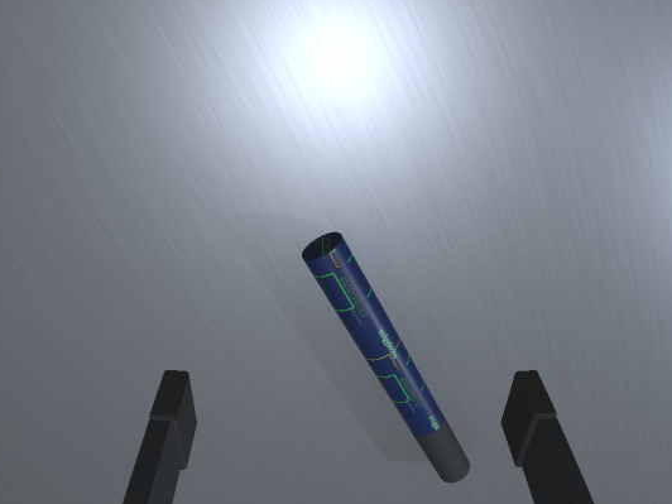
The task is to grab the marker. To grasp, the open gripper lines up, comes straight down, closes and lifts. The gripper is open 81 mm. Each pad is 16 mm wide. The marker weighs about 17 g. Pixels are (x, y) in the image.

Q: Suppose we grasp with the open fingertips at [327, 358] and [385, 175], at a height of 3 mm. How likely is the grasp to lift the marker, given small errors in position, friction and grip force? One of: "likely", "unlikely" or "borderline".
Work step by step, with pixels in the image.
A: Way in: clear.
The fingers overlap it by 13 mm from their tips.
Width at the pads: 40 mm
Once gripped, the pads press on it head-on.
Weight: about 17 g
Center of mass: [400, 379], 47 mm horizontally from the middle of where it's gripped
The pads can hold that.
Answer: likely
